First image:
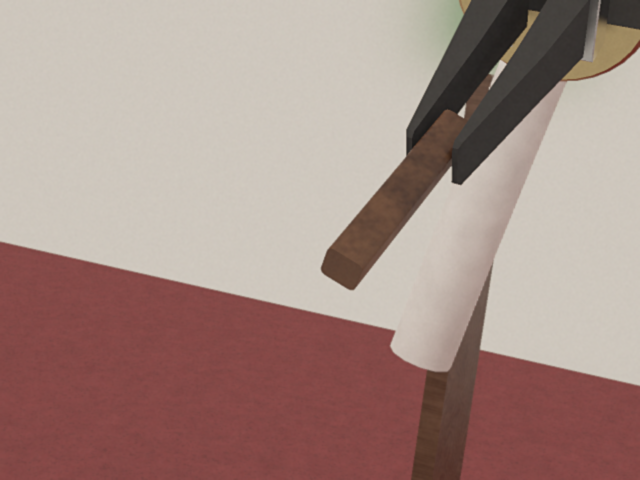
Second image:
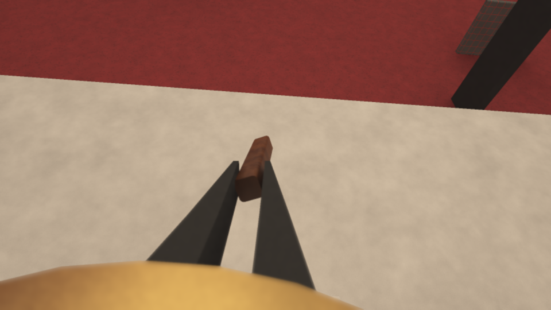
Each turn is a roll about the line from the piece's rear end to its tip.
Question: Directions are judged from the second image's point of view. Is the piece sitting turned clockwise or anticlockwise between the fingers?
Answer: anticlockwise
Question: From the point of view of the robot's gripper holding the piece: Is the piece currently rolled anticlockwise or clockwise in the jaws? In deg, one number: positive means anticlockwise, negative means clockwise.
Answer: +18
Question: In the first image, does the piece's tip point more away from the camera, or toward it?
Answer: toward
